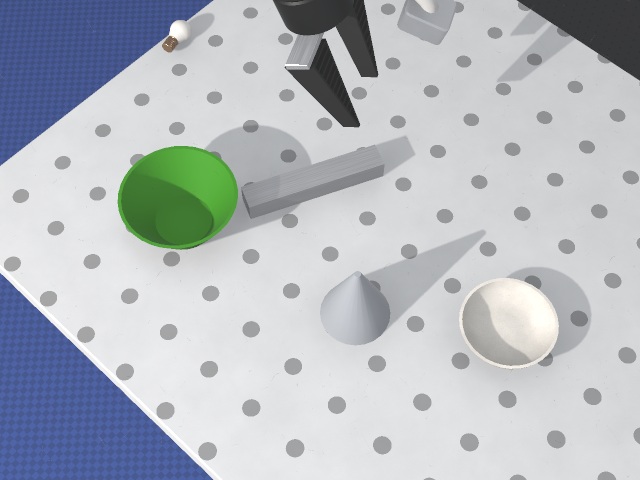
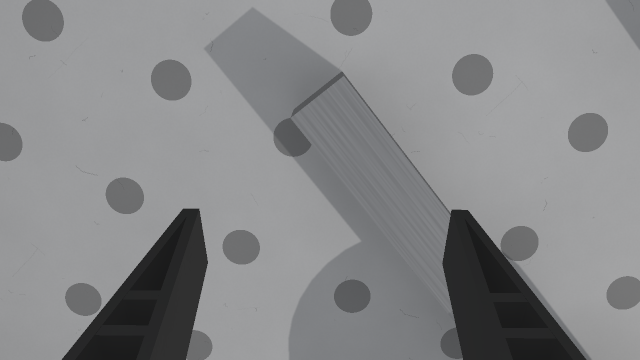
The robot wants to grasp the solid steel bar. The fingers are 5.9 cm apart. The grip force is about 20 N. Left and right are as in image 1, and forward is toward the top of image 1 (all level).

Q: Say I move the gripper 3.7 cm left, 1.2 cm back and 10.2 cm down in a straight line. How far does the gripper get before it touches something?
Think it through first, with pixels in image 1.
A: Path of the gripper's tip: [360, 100] to [322, 167]
Height above the table: 11.3 cm to 1.1 cm
After 9.3 cm, a finger hits the solid steel bar at [311, 182].
Answer: About 9.3 cm
